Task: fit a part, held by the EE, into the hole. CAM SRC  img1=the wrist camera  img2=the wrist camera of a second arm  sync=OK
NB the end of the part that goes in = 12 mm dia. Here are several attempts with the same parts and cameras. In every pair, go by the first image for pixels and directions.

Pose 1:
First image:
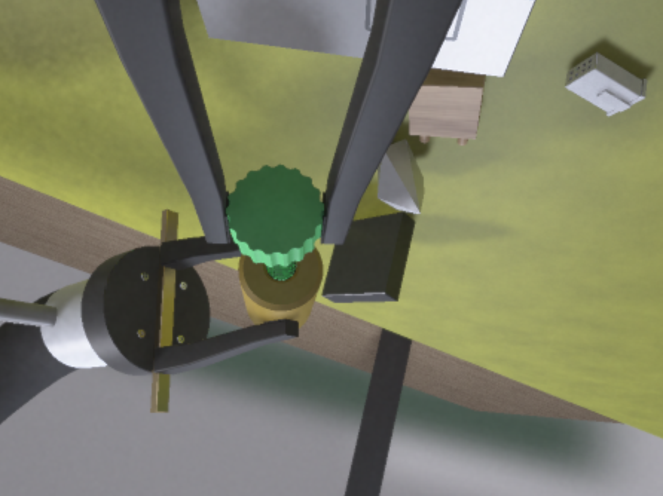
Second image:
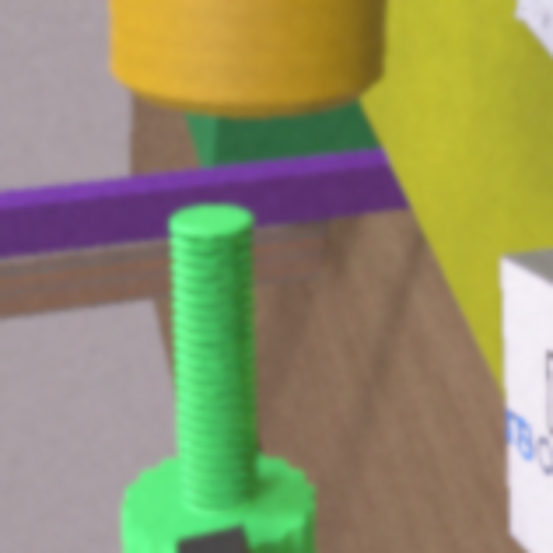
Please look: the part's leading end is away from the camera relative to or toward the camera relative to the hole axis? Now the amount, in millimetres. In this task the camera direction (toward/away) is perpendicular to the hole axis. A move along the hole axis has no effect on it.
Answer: 6.2 mm toward
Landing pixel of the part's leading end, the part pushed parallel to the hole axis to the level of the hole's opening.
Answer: (281, 278)
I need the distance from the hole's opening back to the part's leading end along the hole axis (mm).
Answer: 19.7

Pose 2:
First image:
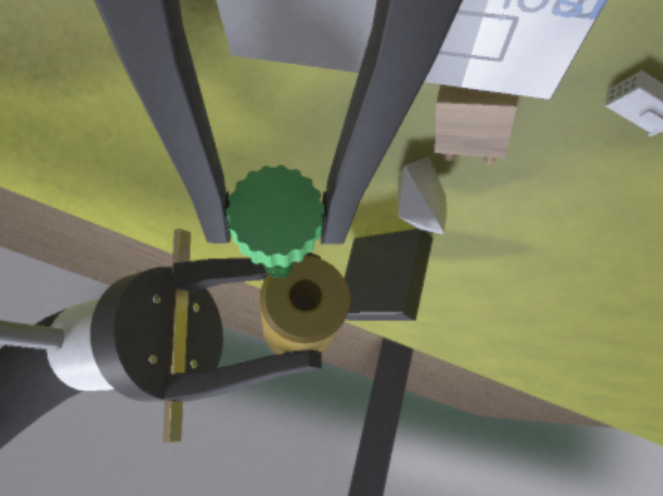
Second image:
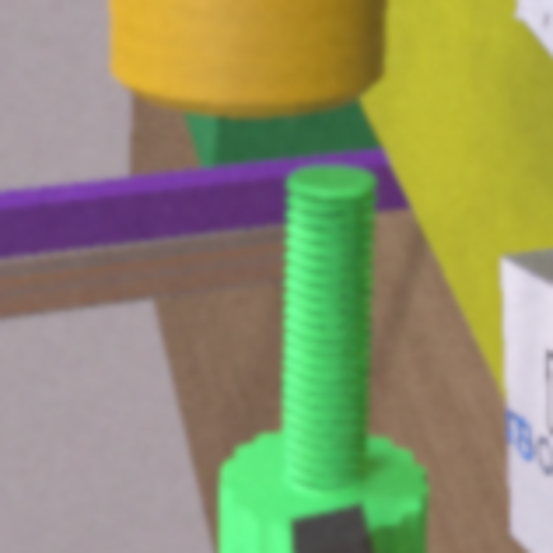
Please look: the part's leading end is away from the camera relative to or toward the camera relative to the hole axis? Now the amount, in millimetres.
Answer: 8.3 mm away
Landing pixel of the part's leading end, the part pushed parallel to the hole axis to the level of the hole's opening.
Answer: (278, 271)
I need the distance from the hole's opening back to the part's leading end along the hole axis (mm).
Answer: 9.8

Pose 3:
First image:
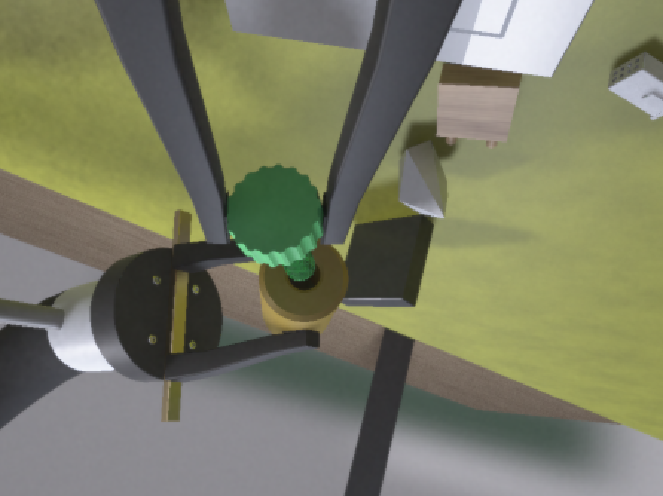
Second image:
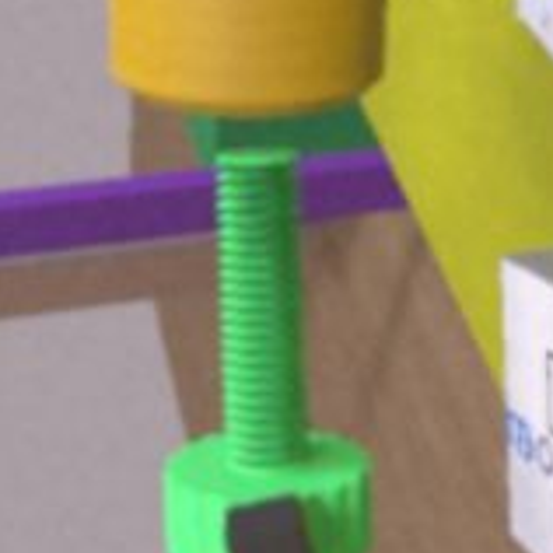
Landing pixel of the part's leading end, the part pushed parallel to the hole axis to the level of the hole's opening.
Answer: (299, 272)
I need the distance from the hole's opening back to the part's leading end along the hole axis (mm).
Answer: 9.4
